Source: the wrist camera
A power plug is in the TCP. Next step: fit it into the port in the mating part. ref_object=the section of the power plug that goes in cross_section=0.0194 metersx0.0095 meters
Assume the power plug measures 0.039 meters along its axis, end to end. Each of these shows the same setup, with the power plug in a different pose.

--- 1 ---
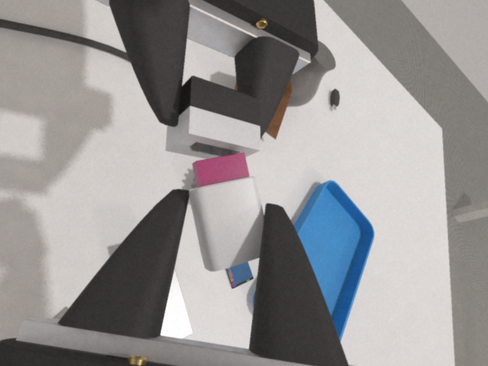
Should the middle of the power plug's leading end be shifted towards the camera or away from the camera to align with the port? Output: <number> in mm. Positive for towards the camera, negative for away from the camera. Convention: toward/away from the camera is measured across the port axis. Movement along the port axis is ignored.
-3

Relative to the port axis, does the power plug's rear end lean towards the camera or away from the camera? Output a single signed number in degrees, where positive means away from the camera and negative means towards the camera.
13

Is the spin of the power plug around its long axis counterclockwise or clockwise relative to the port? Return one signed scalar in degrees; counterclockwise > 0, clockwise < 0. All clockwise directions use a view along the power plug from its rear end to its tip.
13
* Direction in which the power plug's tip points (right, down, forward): [-0.21, -0.98, 0.07]

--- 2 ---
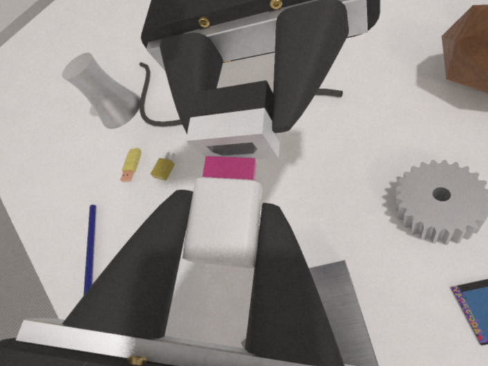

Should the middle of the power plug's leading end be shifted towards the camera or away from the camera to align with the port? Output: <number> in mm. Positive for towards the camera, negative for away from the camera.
2

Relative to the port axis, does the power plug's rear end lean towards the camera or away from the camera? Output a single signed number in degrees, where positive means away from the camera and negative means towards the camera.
0

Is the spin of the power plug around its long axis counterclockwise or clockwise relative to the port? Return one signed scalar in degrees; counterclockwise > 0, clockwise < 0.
-14
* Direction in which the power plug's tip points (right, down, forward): [0.11, -0.92, 0.38]

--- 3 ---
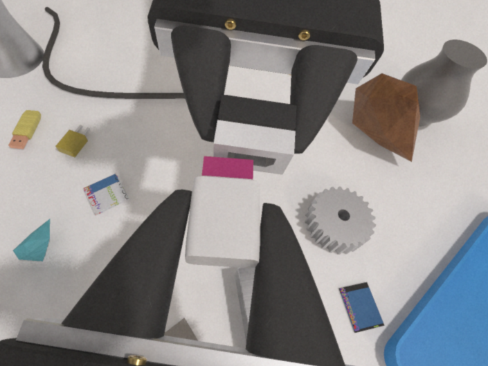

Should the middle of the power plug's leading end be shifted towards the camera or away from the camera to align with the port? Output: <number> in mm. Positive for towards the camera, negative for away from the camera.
-2

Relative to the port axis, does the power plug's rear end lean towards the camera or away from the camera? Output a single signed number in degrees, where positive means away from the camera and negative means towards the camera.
-7

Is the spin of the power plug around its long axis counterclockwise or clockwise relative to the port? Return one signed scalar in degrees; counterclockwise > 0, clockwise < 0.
0
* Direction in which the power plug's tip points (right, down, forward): [0.05, -0.86, 0.51]

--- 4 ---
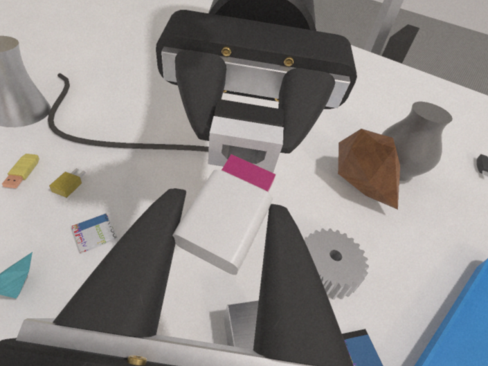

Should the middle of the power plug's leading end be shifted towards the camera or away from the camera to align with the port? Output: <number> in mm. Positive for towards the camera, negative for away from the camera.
-7

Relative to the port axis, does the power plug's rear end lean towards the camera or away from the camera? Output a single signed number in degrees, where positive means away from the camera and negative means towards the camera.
4

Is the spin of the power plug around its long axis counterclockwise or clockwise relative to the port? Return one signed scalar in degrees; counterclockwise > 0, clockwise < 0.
0
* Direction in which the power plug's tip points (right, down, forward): [0.44, -0.73, 0.53]
